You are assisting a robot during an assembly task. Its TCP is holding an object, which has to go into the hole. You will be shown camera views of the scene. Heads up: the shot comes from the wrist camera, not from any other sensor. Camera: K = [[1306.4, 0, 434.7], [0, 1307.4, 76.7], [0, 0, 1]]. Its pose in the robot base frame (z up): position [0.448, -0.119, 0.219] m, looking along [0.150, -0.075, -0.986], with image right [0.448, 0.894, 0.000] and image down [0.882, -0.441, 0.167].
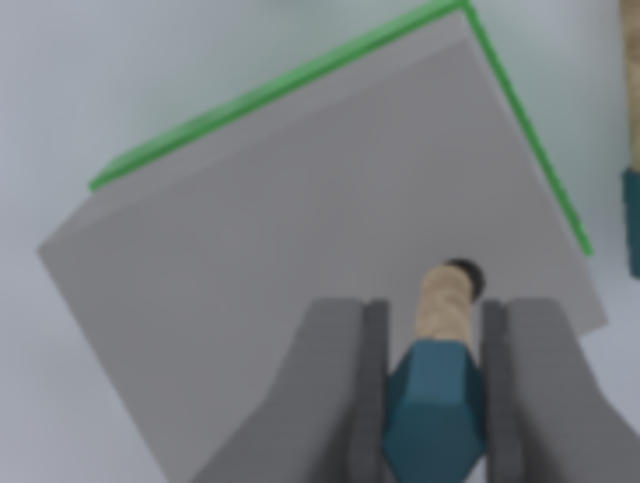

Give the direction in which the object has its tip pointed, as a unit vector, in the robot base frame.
[0.09, -0.01, -1.00]
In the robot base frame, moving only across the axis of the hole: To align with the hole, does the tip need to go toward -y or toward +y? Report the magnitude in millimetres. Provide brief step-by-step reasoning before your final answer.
Move to the right ≈ 1.8 mm, along [0.41, 0.91, 0.00]
Move further from the camera ≈ -0.6 mm, along [0.91, -0.41, 0.00]
y: 1.8 × 0.91 + -0.6 × -0.41 = 1.9 mm
So: 1.9 mm +y
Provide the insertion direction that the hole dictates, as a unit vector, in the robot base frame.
[0.00, 0.00, -1.00]
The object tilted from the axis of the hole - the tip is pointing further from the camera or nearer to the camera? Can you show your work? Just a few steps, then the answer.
Tip at (446, 289)
50 mm back along its center line: (434, 416)
If it were straight, that would be at (450, 460)
The difference has a component of 42.8 px nearer to the camera
At about 9.85 px/mm, that's 42.8 / 9.85 = 4.3 mm
Its back end leans asin(4.3 / 50) = 5° that way, so its tip points further from the camera
So: Further
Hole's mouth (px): (459, 282)
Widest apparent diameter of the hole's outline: 51 px
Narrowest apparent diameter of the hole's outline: 49 px
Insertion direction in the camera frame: [0.00, -0.17, 0.99]
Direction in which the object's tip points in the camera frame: [0.03, -0.08, 1.00]
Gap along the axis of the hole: 0.4 mm
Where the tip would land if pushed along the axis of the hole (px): (446, 287)
